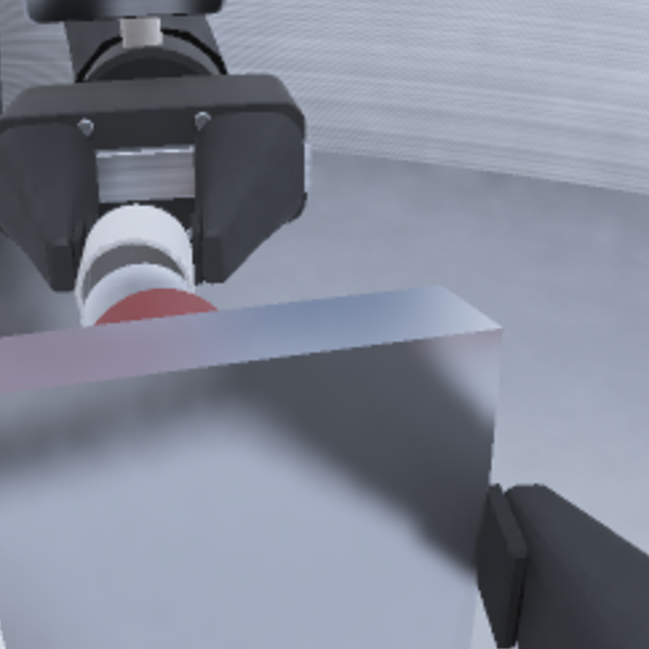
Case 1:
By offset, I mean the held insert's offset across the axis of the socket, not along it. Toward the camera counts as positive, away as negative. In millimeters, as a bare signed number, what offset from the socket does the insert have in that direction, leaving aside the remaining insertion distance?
5.3
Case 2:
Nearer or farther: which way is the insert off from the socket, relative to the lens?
Nearer
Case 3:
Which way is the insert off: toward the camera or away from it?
Toward the camera, 5.3 mm.
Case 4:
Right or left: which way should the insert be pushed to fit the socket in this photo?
It should be pushed to the left.
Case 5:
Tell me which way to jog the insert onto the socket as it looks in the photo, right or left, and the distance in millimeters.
Left, 1.5 millimeters
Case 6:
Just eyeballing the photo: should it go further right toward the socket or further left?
It should go further left.
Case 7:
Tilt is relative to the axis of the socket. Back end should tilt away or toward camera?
away
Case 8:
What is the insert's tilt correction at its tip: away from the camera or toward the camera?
The tip needs 5.5° toward the camera.
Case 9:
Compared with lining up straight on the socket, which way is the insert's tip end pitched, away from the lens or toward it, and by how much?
Away from the lens, 5.5°
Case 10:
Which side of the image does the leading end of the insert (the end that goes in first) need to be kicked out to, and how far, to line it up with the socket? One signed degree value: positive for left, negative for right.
-9.6°
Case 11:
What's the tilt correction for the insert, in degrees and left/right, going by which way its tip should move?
9.6° right
